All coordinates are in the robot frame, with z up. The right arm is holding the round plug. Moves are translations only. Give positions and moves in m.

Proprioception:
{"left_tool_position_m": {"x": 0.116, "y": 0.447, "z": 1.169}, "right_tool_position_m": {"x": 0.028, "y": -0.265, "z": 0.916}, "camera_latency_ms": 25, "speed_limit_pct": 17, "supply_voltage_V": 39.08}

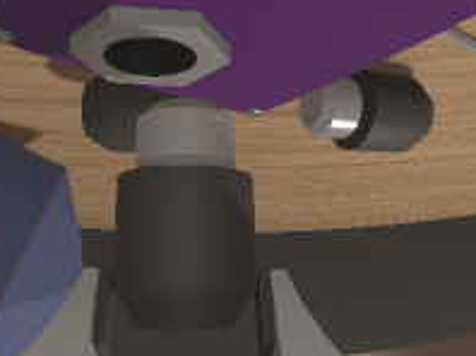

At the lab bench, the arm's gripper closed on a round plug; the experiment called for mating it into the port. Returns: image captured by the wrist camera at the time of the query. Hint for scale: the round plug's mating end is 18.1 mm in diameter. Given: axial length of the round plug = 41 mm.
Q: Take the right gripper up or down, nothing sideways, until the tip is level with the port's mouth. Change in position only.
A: {"x": 0.000, "y": 0.000, "z": -0.010}
